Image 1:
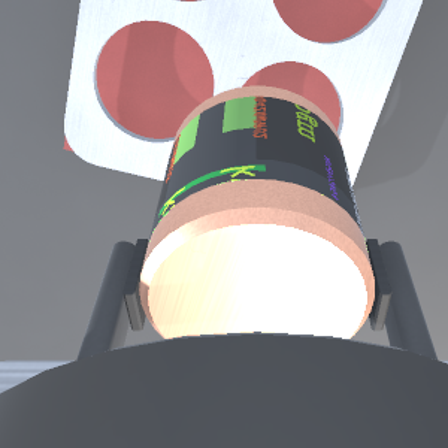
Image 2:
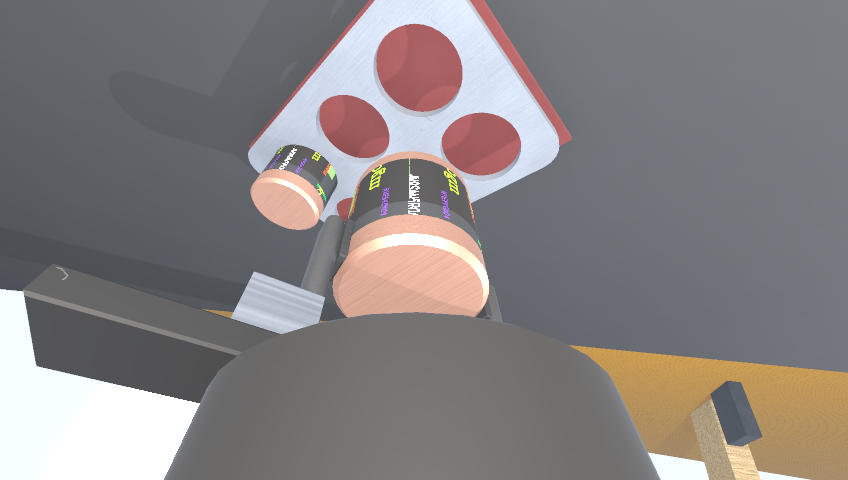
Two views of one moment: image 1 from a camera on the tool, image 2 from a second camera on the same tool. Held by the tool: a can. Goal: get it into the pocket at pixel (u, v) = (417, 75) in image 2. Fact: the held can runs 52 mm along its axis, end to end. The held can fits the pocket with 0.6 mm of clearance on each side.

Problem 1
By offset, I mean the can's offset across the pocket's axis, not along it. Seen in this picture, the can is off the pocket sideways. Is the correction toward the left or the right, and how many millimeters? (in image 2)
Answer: Toward the left, 17.2 mm
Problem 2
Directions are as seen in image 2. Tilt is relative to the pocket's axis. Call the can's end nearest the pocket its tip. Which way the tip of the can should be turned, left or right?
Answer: It should be turned to the right.
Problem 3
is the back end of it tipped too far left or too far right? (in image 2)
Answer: right
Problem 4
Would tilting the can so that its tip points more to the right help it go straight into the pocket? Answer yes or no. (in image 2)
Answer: yes
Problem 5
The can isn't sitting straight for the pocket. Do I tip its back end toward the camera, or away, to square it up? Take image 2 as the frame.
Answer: Away
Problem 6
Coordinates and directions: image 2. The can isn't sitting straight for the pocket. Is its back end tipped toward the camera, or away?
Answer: Toward
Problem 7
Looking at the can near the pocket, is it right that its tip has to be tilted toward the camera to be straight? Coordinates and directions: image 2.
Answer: Yes
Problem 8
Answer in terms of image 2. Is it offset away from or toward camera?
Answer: Away
